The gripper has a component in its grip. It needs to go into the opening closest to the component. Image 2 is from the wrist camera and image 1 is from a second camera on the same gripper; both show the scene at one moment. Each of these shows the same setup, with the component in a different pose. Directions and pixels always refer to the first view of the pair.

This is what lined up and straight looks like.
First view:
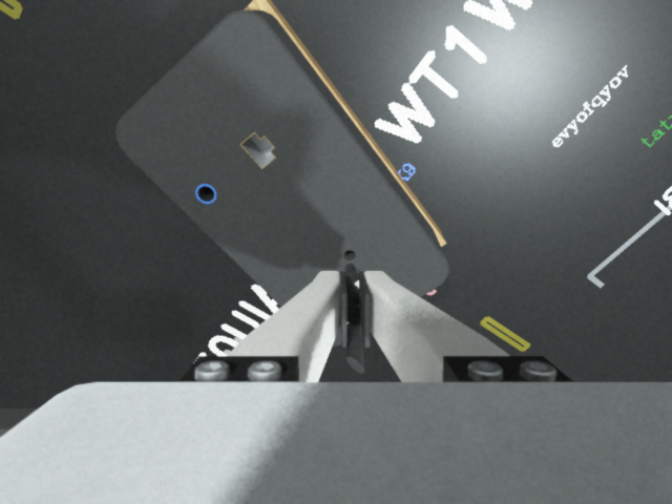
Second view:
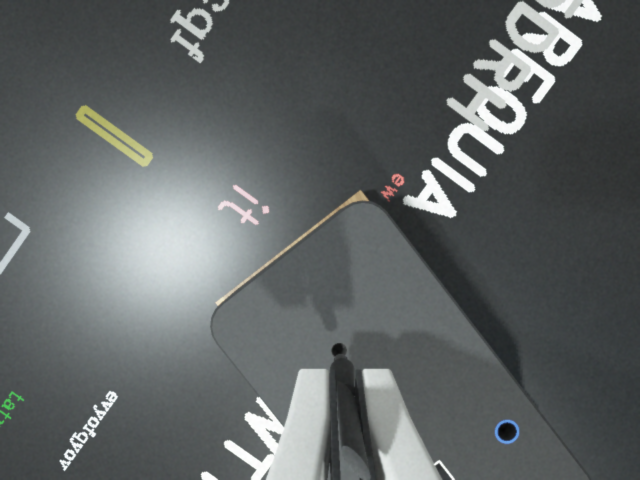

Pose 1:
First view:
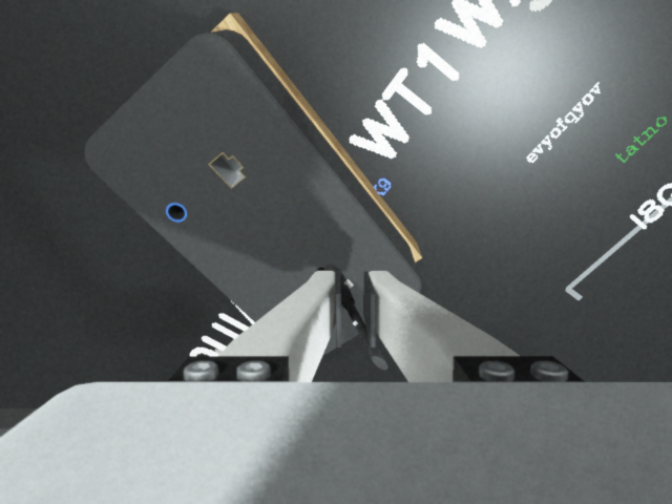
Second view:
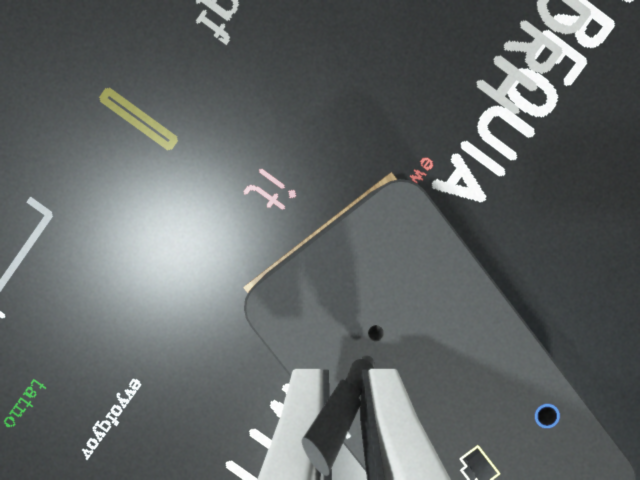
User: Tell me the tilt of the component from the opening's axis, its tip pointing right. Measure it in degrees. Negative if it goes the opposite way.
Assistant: -16

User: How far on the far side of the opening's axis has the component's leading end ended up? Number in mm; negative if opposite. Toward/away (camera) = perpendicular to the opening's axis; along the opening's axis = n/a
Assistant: -7.5
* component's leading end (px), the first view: (329, 268)
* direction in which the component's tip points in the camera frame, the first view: [-0.28, -0.47, 0.84]

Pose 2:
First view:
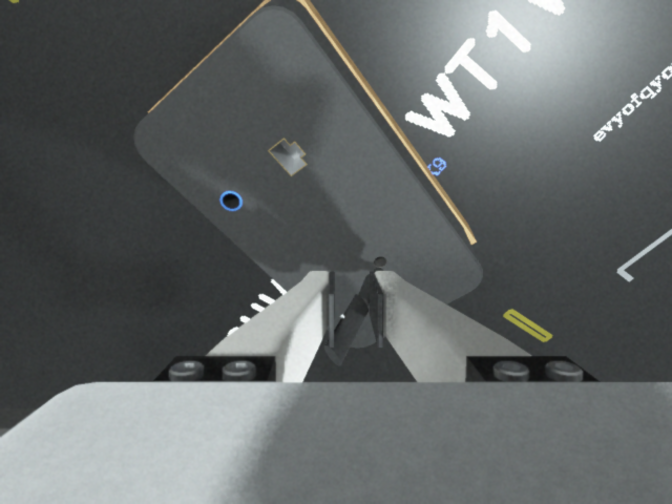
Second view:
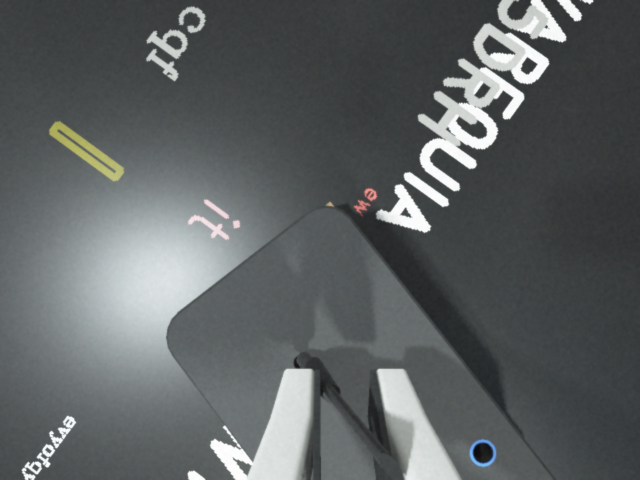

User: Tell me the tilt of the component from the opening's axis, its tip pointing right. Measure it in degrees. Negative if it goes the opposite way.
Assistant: 17

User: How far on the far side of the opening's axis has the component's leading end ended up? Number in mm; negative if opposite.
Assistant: 2.2
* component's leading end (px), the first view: (378, 272)
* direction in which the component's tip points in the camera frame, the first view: [0.33, -0.40, 0.86]

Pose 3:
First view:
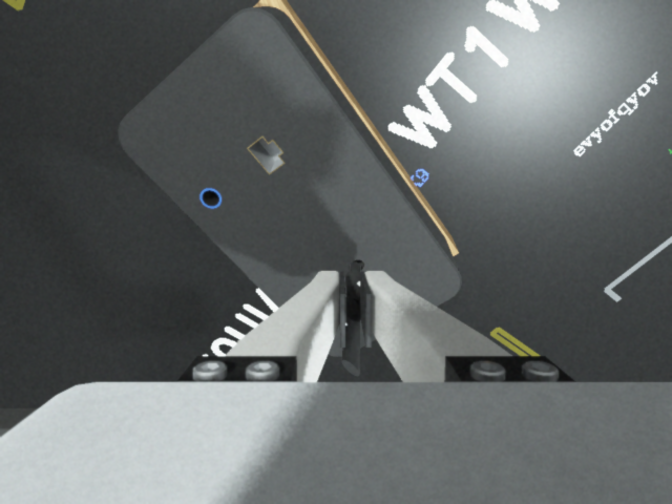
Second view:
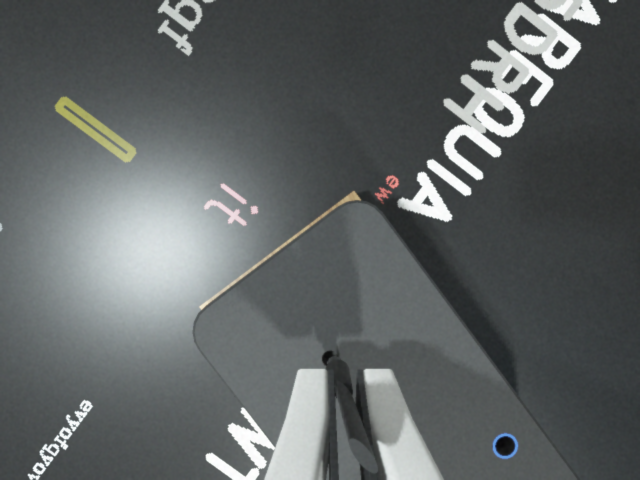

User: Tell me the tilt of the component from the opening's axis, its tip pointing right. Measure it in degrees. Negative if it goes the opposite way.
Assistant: 2

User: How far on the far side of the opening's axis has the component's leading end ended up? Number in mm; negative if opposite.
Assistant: -0.8
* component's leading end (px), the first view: (354, 266)
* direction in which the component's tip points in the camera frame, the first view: [0.06, -0.51, 0.86]

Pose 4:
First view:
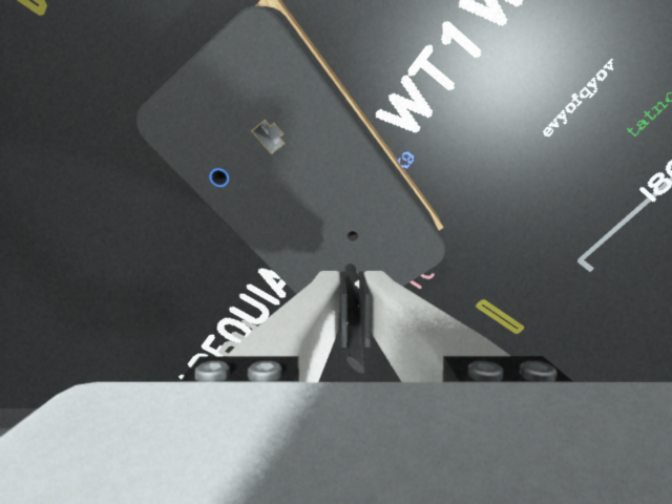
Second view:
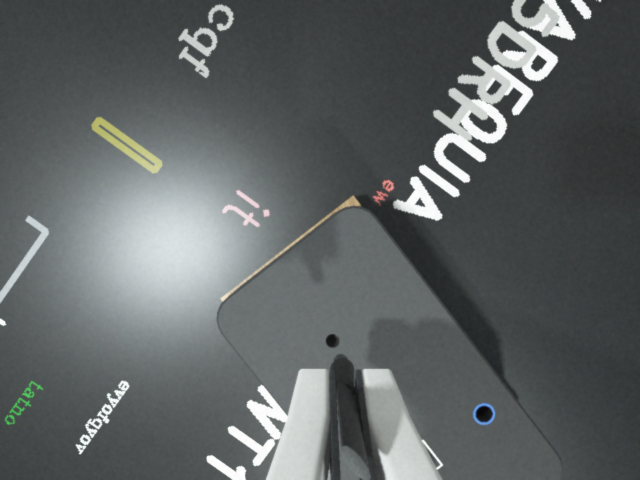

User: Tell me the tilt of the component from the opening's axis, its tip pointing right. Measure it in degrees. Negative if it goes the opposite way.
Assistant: 0

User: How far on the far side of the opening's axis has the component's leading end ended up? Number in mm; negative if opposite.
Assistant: 1.2
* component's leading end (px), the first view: (350, 268)
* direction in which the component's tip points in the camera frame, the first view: [0.00, -0.48, 0.88]

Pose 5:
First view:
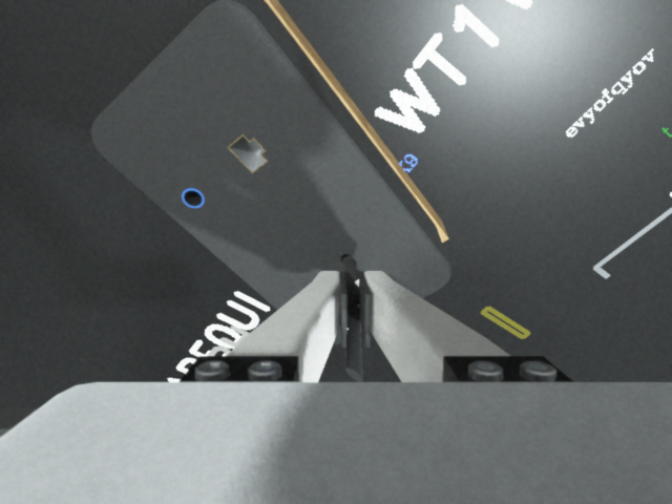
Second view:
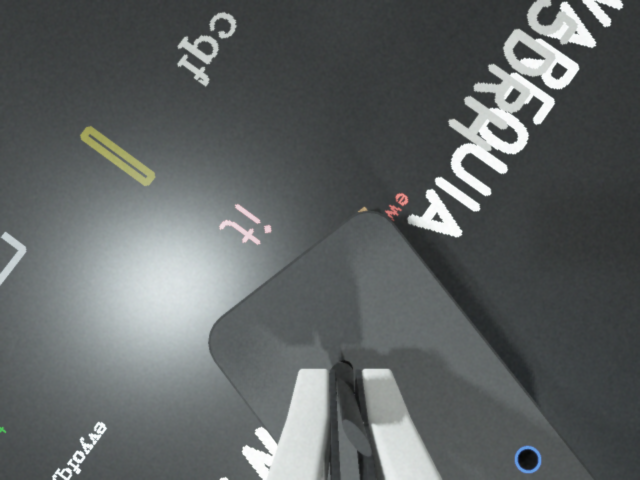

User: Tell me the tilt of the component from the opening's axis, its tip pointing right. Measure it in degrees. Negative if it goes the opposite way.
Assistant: 0

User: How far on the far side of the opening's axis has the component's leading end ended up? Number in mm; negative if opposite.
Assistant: 0.4
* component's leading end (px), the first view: (350, 262)
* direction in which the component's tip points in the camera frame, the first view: [0.01, -0.58, 0.81]
